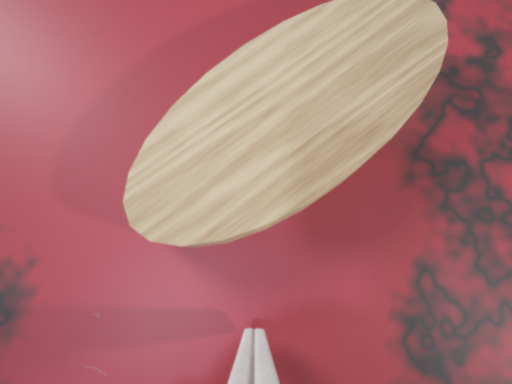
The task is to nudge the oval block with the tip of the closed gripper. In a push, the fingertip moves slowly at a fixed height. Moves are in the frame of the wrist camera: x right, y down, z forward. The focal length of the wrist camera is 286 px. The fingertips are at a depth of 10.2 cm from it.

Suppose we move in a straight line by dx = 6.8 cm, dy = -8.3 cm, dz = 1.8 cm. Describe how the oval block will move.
It slides along with almost no turn.
